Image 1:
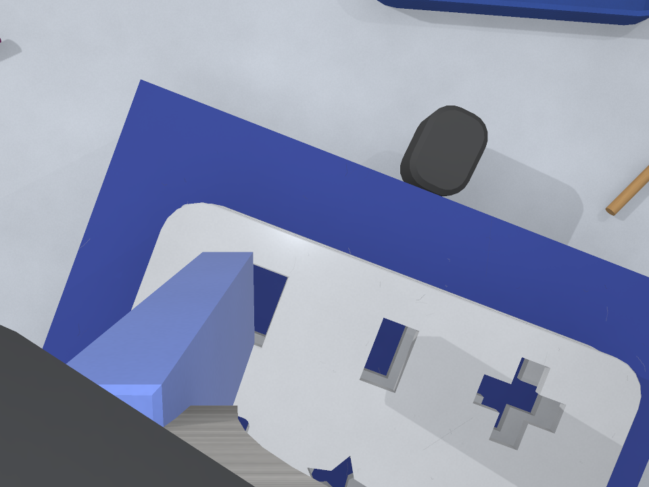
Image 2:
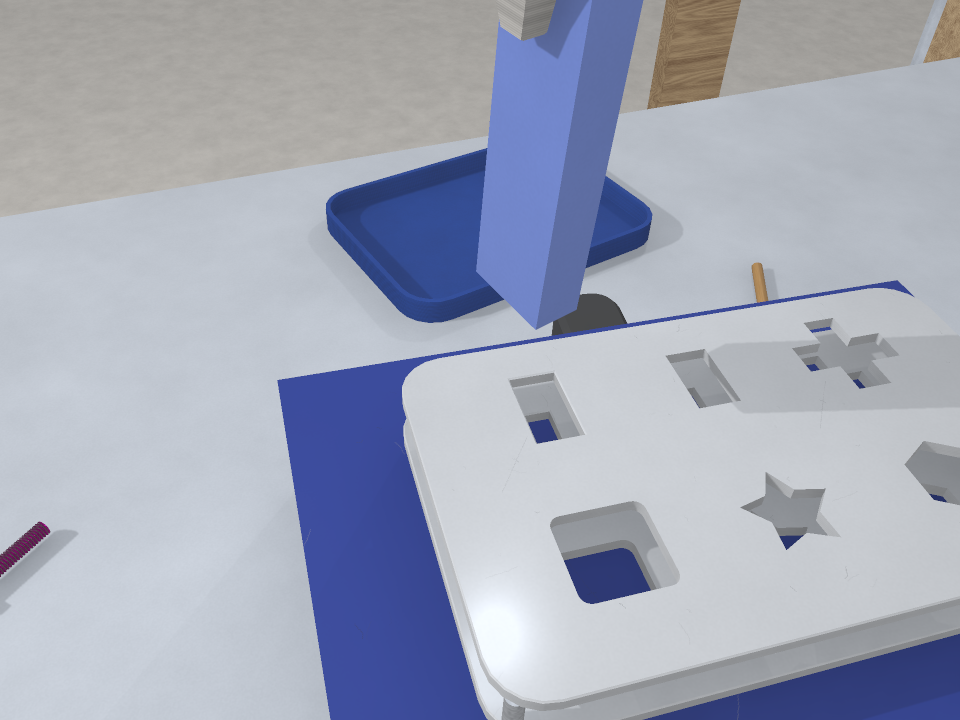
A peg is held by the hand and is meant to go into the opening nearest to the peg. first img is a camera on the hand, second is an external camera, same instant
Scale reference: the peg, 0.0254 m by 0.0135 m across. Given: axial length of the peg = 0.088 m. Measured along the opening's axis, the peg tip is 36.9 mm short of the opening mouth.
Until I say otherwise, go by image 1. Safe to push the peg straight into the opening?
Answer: Not yet. Swing the peg's rear end 6° toward the top of the picture, pivoting on its tip. Twist it 21° clockwise, as seen from its rear end. Shift the peg 4 mm to the right and 9 mm toward the bottom of the picture. Then guide it straight in.
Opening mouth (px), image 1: [255, 305]
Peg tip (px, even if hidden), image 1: [229, 297]
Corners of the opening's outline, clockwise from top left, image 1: [249, 263], [288, 277], [261, 347], [223, 333]
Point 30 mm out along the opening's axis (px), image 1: [246, 323]
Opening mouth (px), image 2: [546, 405]
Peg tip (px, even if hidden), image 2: [525, 292]
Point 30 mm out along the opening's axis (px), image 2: [555, 325]
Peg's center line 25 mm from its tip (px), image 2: [536, 217]
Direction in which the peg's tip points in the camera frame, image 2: [-0.07, 0.67, 0.74]
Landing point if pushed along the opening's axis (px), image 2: [516, 393]
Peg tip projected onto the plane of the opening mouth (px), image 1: [243, 280]

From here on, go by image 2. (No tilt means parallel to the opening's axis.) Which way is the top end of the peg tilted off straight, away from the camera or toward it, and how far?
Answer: Toward the camera, 6 degrees
